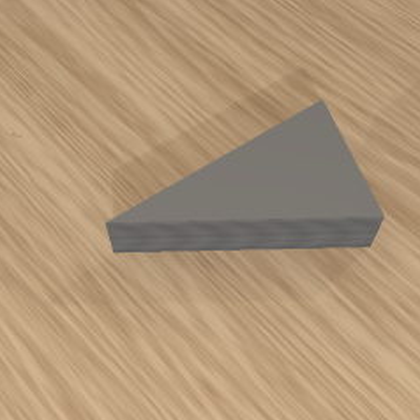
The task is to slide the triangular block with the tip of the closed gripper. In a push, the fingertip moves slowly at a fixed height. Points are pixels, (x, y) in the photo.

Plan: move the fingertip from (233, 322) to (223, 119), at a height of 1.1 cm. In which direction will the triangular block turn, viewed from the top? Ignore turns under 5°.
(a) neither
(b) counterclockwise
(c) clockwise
c
